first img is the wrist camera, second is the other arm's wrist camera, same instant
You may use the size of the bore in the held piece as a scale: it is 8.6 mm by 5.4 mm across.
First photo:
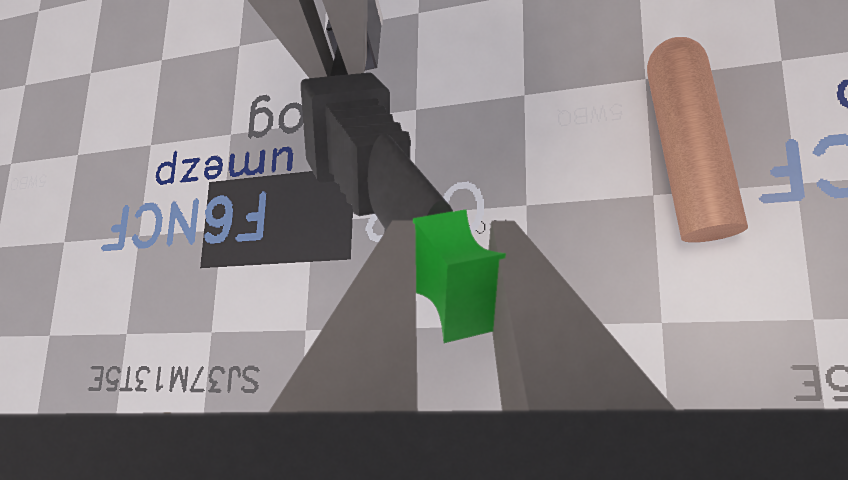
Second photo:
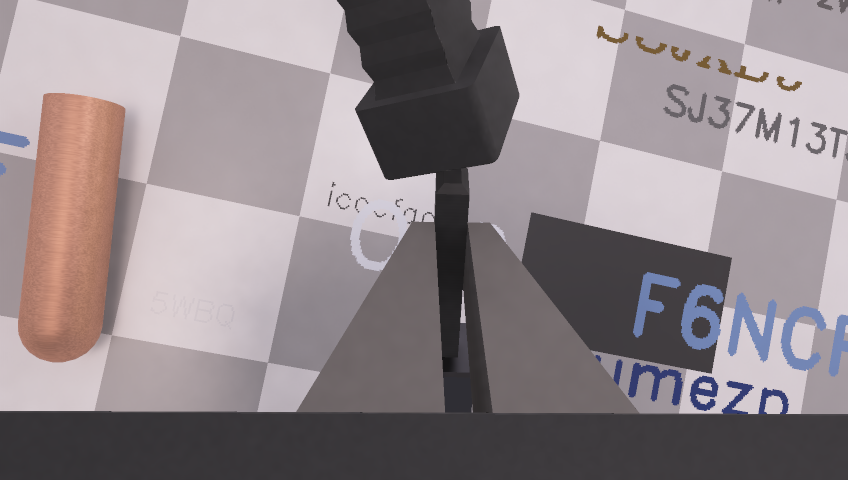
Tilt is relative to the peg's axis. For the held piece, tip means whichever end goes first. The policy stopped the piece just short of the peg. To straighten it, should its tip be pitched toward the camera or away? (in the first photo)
Its tip should be pitched toward the camera.
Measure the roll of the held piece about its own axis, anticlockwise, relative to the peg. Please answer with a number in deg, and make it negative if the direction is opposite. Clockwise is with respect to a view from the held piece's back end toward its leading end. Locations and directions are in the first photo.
-14.6
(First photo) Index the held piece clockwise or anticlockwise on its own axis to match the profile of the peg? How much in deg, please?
Anticlockwise, 14.6 deg
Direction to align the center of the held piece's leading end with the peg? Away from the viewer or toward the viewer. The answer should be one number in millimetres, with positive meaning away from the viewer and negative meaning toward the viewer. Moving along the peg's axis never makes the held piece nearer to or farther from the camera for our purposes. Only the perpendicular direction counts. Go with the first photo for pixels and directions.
0
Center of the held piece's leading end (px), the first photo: (339, 118)
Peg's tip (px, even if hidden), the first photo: (341, 105)
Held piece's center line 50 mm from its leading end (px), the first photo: (416, 221)
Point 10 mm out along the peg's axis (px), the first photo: (338, 125)
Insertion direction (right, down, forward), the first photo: [-0.02, -0.60, 0.80]
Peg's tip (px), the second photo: (452, 173)
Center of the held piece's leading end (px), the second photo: (455, 136)
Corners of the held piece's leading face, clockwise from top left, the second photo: (420, 114), (521, 93), (498, 163), (383, 182)
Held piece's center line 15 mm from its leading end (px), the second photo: (420, 40)
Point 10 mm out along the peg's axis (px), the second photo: (456, 112)
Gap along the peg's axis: 6 mm
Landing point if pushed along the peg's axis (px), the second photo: (453, 173)
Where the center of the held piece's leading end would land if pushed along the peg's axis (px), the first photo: (341, 105)
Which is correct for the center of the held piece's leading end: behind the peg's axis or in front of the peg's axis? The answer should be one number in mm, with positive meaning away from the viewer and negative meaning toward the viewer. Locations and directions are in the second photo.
0
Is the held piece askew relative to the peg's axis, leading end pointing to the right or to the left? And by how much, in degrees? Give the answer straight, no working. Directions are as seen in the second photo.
Right, 20.8 deg
